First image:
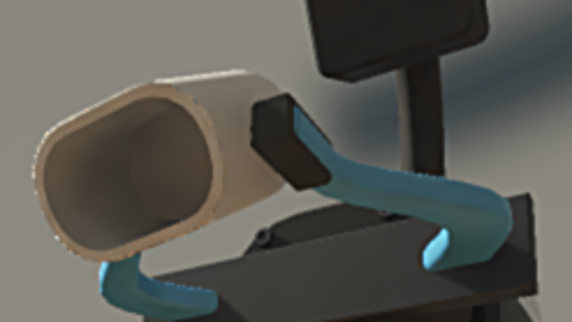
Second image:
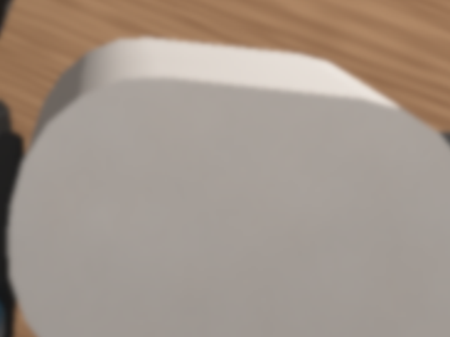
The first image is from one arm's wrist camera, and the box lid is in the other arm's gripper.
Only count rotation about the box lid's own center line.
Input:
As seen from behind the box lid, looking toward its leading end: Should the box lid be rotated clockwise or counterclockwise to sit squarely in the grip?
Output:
counterclockwise
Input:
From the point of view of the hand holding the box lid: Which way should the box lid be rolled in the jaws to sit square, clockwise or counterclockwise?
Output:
counterclockwise
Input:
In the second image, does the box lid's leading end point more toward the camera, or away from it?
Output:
away
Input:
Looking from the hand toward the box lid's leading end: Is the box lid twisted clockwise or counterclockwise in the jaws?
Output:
clockwise
